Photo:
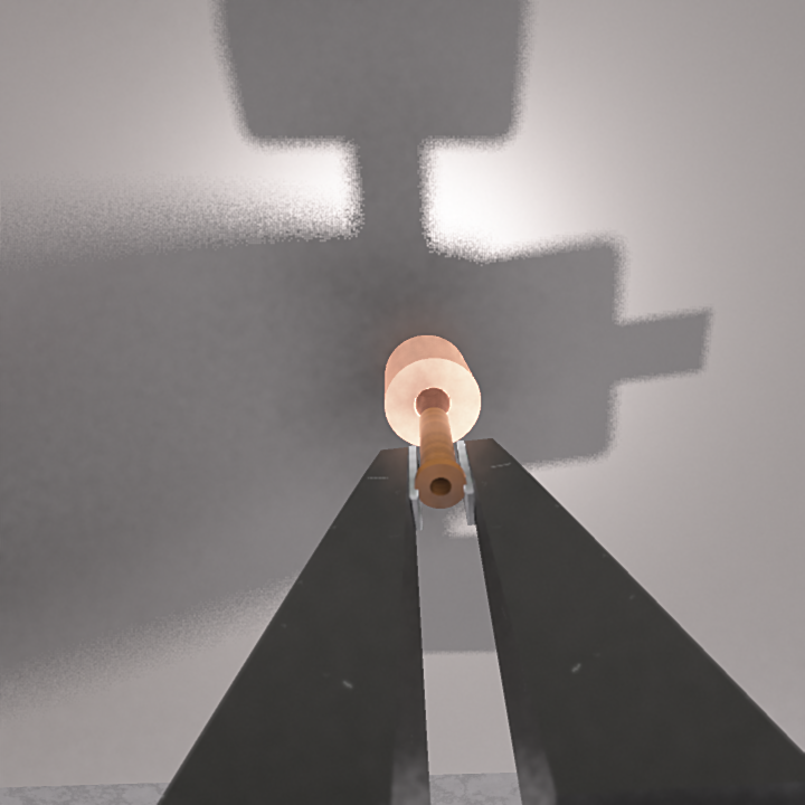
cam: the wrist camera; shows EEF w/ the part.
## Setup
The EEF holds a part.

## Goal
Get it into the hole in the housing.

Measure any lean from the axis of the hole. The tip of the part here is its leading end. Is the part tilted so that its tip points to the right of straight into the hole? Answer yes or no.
yes
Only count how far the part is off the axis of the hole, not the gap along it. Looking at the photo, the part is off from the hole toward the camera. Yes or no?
No
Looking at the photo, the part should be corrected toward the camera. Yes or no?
Yes
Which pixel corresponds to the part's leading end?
(433, 420)
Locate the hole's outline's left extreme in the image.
(415, 408)
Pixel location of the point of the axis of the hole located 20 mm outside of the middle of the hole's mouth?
(442, 443)
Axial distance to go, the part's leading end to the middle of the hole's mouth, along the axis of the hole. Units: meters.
0.004 m
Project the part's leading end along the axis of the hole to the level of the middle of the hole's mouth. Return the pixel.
(432, 414)
